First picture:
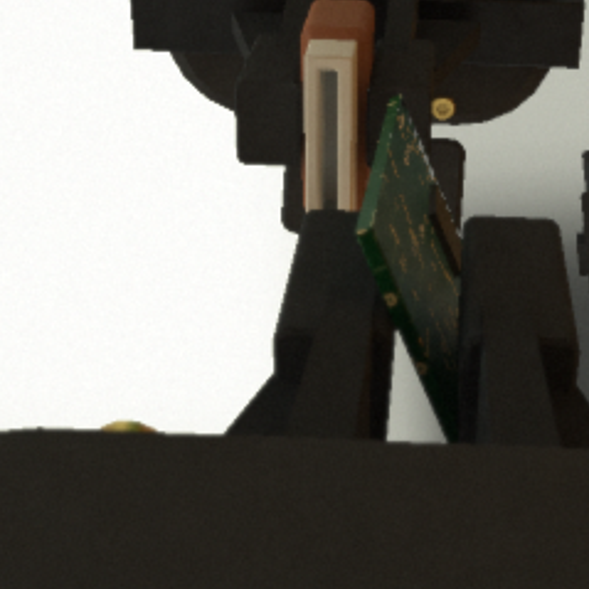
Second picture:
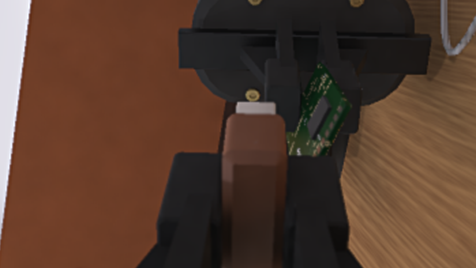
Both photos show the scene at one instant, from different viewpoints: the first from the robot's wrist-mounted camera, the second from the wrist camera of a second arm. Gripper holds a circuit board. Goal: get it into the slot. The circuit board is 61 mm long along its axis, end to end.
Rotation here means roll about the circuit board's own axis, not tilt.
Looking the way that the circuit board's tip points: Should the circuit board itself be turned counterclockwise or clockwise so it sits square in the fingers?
clockwise
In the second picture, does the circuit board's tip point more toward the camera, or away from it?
toward
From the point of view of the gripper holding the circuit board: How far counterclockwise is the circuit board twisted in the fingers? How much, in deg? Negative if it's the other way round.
24.3
